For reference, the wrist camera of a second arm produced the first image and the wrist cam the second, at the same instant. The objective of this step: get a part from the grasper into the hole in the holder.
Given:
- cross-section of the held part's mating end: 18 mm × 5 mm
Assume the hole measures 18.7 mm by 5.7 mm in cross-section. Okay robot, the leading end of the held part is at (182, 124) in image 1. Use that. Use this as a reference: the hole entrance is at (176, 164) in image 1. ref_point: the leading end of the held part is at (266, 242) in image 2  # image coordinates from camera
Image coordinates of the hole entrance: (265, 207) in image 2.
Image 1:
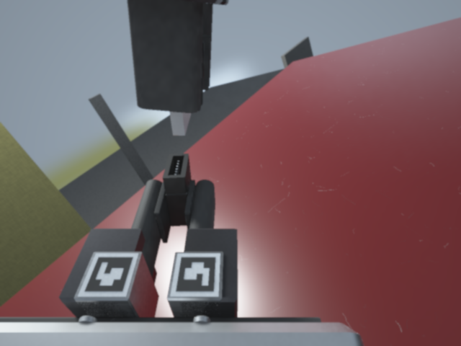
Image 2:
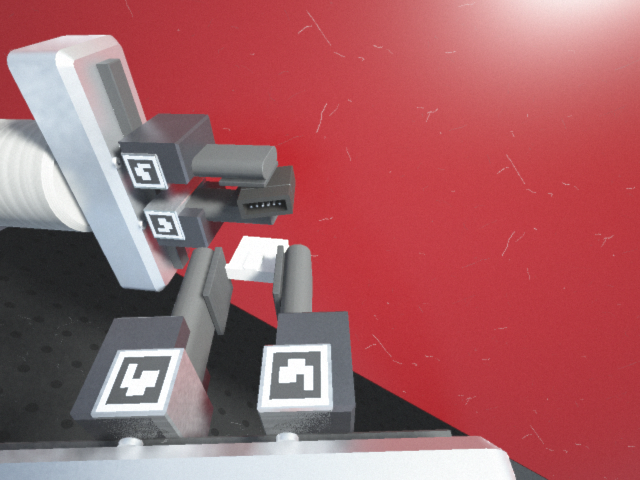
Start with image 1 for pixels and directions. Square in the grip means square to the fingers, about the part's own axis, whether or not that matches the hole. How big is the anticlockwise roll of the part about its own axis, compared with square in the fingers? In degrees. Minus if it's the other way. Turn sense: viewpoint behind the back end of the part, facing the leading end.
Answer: 0

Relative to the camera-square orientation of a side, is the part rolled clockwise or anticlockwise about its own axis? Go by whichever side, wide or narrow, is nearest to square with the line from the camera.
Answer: clockwise

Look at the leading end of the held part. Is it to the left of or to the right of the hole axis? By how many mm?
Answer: 5 mm right

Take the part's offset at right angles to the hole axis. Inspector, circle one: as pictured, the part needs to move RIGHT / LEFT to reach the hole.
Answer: Left

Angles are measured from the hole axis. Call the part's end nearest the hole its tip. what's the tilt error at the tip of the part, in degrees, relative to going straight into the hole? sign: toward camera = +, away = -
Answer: -11°

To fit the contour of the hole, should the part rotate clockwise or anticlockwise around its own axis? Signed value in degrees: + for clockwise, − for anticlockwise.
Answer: -5

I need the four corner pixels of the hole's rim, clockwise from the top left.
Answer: (172, 155), (184, 155), (180, 174), (167, 175)

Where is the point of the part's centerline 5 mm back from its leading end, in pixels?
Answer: (181, 114)

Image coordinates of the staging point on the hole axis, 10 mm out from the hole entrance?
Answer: (173, 145)

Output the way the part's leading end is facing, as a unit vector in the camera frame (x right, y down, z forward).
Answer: [-0.02, 0.75, 0.66]

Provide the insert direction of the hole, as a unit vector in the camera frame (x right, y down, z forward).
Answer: [0.01, 0.86, 0.51]

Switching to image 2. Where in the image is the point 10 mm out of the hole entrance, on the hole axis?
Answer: (262, 220)

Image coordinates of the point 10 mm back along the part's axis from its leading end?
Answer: (259, 259)

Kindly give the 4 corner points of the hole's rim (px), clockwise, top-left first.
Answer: (242, 203), (285, 199), (287, 210), (245, 214)

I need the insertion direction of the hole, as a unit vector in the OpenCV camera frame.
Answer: [-0.02, -0.59, 0.80]

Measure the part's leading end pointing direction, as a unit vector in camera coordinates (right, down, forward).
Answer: [0.16, -0.62, 0.77]

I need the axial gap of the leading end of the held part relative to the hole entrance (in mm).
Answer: 19

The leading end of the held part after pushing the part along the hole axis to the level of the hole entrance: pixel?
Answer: (271, 215)

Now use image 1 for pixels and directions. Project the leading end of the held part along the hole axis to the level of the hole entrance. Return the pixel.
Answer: (186, 162)
